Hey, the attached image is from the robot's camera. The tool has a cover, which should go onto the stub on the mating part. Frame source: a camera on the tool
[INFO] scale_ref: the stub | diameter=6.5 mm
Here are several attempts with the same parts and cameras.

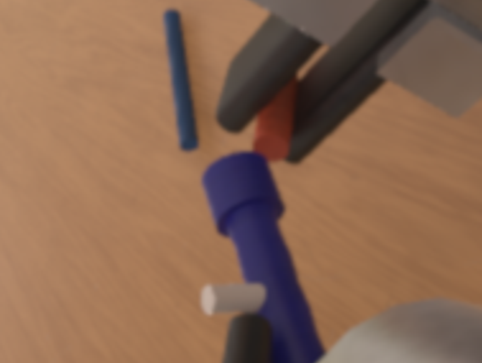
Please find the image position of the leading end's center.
(234, 171)
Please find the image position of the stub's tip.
(270, 148)
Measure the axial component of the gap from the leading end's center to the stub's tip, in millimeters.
6.5 mm

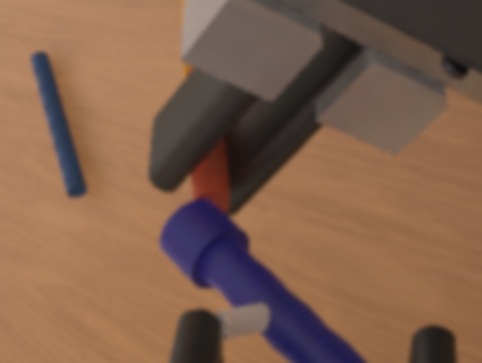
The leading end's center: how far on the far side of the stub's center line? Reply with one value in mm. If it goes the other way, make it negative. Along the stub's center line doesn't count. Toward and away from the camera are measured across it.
1.0
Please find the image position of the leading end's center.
(188, 227)
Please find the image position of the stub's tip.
(211, 205)
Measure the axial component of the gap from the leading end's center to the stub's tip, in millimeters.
4.0 mm

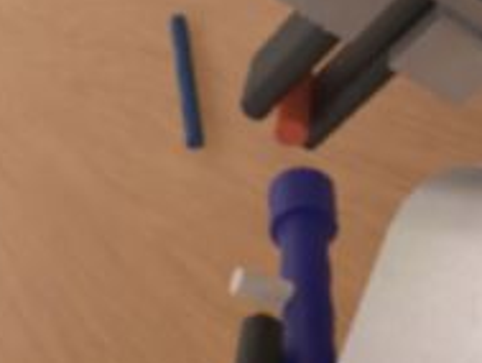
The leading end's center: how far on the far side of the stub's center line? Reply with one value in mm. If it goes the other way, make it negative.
-3.3
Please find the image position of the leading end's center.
(301, 189)
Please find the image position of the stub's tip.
(290, 134)
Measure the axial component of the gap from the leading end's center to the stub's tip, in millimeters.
19.1 mm

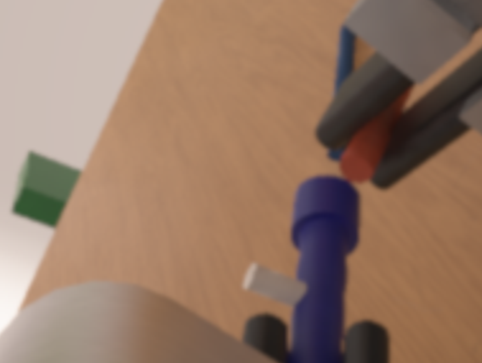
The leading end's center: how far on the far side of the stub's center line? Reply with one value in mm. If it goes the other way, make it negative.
0.8
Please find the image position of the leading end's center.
(327, 198)
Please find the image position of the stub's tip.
(355, 169)
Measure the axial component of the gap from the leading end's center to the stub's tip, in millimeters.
9.2 mm

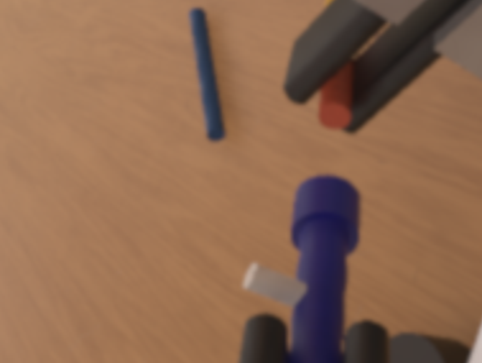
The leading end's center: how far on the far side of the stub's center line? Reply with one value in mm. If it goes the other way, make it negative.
0.0
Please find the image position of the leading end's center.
(327, 198)
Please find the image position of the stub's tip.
(334, 116)
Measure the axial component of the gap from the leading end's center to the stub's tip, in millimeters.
23.9 mm

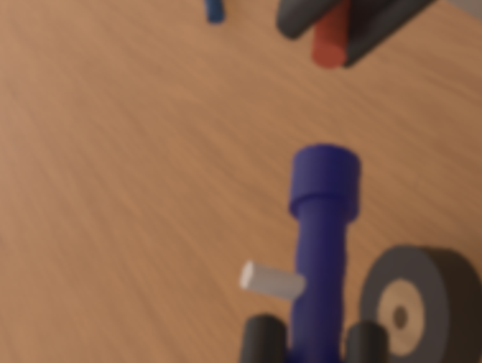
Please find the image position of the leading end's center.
(327, 161)
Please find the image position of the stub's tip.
(328, 56)
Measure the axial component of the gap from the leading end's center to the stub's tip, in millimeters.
25.6 mm

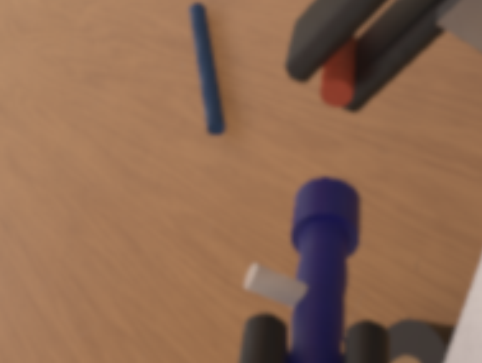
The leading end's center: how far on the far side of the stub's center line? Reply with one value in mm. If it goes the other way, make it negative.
5.2
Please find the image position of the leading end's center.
(328, 201)
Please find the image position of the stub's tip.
(336, 94)
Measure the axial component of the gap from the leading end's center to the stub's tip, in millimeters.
25.6 mm

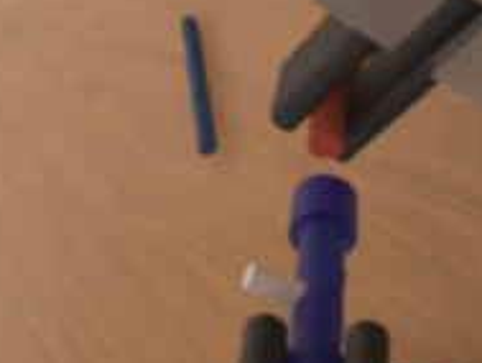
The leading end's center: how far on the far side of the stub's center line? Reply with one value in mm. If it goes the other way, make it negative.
3.3
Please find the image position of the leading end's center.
(325, 197)
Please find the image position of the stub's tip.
(324, 146)
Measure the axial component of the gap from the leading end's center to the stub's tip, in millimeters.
10.3 mm
